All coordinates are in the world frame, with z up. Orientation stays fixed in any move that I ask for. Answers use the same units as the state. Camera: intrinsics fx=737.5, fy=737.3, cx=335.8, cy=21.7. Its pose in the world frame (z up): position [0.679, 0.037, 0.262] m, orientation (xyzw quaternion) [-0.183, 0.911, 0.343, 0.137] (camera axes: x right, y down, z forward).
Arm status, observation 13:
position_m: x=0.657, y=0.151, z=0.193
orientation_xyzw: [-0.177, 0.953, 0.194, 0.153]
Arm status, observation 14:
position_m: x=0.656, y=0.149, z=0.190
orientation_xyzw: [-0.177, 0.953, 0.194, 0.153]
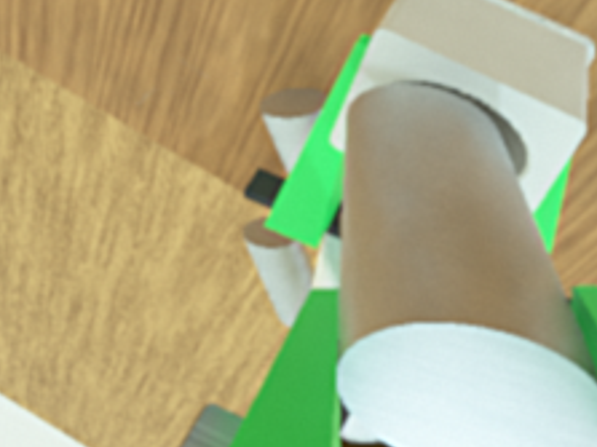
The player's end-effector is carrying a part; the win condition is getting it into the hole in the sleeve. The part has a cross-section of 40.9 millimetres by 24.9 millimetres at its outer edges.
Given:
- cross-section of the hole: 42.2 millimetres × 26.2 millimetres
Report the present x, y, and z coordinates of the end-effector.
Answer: x=0.656, y=0.149, z=0.190
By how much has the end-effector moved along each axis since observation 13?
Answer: x=-0.001, y=-0.002, z=-0.003
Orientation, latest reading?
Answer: [-0.177, 0.953, 0.194, 0.153]
